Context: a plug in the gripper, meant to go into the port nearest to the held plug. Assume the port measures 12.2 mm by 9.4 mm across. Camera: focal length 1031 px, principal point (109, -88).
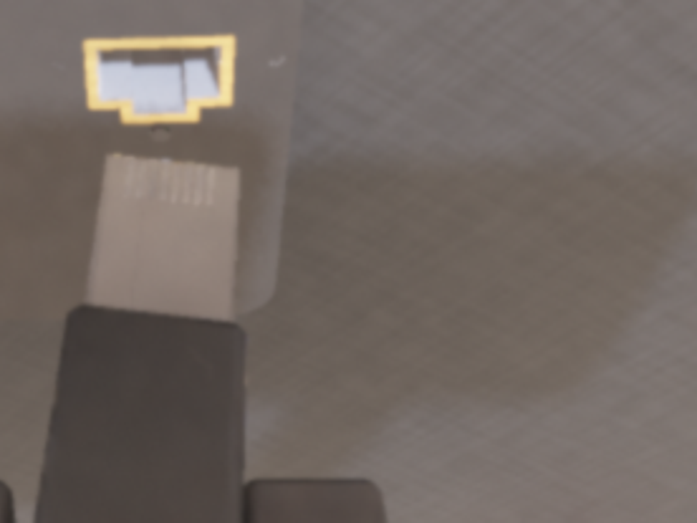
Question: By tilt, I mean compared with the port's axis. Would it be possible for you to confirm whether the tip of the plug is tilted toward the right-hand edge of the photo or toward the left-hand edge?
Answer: It is tilted toward the right-hand edge.
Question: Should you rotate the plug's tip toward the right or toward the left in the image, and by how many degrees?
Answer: Toward the left, 8°
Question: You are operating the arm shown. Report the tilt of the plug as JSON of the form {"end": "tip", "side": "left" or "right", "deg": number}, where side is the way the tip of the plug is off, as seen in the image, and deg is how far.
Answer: {"end": "tip", "side": "right", "deg": 8}
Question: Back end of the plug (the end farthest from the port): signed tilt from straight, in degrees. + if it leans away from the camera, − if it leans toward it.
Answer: 7°
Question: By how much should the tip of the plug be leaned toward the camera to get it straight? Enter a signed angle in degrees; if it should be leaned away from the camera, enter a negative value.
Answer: -7°
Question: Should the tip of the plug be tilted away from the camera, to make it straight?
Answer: Yes
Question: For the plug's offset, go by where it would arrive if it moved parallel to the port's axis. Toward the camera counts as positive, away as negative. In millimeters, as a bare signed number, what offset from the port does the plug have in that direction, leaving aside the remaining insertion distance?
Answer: -1
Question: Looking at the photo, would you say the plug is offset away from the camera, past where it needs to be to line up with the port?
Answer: Yes
